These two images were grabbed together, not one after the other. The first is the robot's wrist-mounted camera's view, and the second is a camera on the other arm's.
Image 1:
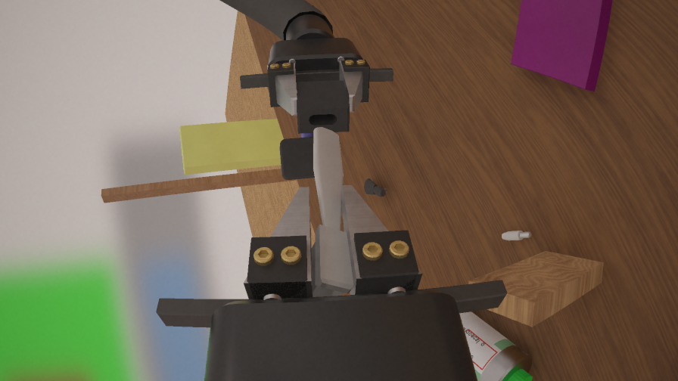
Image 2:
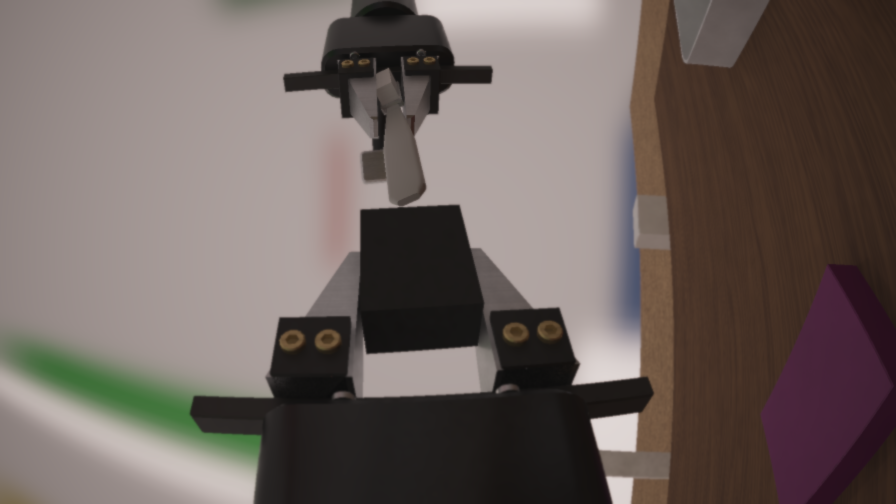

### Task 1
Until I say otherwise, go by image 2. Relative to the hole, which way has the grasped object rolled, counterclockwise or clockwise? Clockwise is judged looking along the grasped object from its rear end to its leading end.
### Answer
Clockwise
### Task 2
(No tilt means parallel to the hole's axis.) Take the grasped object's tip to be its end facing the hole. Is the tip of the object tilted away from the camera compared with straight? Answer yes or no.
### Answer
no
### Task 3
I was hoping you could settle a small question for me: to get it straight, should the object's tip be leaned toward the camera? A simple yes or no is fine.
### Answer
No
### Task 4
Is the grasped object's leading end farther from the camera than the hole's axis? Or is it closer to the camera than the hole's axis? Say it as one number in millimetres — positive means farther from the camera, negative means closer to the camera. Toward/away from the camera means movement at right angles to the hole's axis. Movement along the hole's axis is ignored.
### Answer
1.2
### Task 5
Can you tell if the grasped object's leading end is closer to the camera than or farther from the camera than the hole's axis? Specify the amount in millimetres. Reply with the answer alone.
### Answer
1.2 mm farther
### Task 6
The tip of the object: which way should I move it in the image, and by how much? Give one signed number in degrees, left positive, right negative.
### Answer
2°
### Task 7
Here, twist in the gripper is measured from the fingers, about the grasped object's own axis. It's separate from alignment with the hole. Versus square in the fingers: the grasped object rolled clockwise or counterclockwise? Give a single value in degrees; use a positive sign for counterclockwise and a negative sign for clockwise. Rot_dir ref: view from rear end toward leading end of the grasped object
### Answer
-24
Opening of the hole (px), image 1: (322, 119)
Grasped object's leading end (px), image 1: (326, 131)
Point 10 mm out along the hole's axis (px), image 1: (323, 127)
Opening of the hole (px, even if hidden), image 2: (408, 227)
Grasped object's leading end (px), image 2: (408, 200)
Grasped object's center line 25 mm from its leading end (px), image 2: (402, 163)
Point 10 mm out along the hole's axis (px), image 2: (406, 208)
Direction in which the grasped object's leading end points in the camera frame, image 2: [0.14, 0.64, -0.75]
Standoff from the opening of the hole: 16.0 mm
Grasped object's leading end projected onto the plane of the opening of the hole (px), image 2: (412, 230)
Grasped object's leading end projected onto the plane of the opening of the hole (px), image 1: (324, 117)
